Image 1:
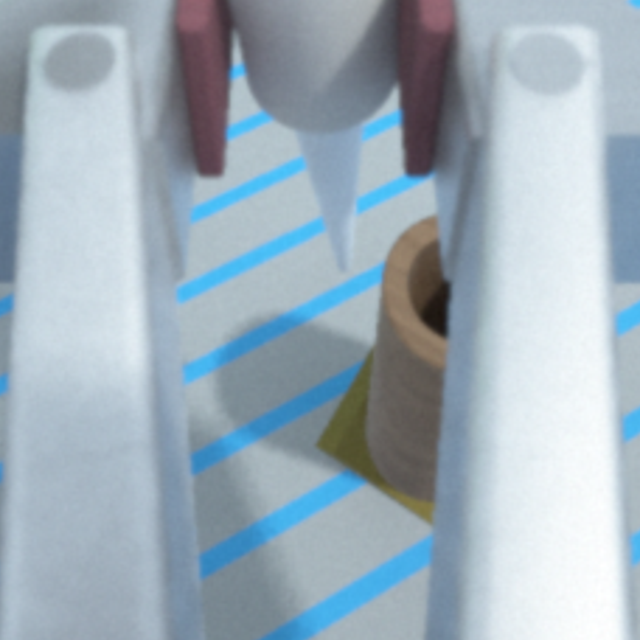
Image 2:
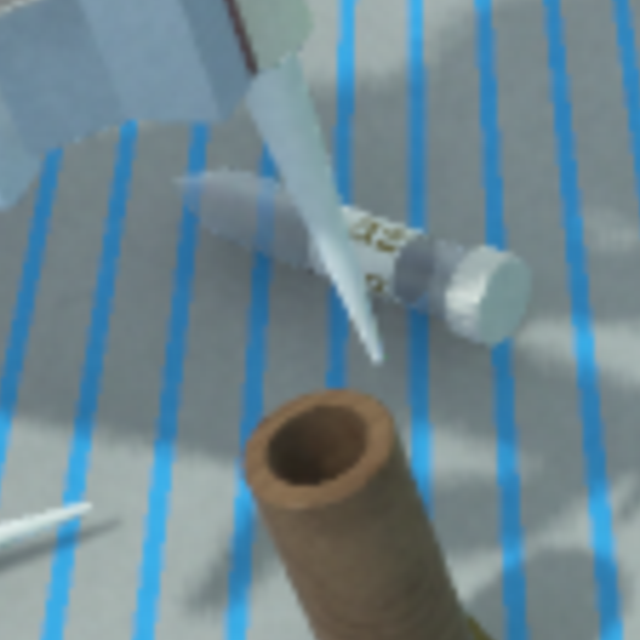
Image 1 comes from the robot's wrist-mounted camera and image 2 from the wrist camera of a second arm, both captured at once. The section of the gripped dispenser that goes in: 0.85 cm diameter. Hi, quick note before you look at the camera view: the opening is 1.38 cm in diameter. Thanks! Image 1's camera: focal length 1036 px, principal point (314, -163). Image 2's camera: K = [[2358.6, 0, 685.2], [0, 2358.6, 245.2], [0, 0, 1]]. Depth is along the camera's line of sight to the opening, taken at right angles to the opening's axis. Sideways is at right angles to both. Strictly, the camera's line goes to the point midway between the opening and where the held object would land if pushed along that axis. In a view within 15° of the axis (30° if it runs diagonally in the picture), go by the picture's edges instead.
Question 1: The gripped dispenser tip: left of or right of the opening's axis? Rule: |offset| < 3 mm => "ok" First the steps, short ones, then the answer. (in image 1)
Tip at (344, 265), opening at (461, 287)
Gap along the axis ≈ 1.3 mm
Pushed straight in, it lands at (344, 270)
Its miss has a component of 118.7 px left
Scale that way ≈ 7.9 px/mm
Offset = 118.7 / 7.9 = 15.0 mm
=> Left

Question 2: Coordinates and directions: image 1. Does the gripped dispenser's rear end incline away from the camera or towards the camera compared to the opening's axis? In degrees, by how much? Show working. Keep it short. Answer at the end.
If it were straight, the gripped dispenser would be seen about 24° from end-on
It's seen about 20° from end-on
Its rear end leans 24 - 20 = 4° towards the camera, so its tip points away from the camera
=> 4° towards

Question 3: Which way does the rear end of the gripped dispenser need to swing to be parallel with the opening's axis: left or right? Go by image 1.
Right
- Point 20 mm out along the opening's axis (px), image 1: (478, 213)
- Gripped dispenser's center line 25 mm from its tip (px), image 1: (335, 183)
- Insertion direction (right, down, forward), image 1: [0.00, 0.72, 0.69]
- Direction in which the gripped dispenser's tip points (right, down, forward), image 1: [0.06, 0.67, 0.74]
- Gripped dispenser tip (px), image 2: (378, 357)
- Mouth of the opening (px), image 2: (317, 444)
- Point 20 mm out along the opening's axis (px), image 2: (273, 336)
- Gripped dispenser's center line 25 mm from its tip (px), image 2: (321, 210)
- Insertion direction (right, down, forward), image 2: [0.16, 0.72, 0.67]
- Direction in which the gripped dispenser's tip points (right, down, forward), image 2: [0.21, 0.77, 0.61]
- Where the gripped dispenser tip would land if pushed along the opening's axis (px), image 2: (381, 364)

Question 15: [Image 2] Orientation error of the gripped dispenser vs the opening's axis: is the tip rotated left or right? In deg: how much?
1° right
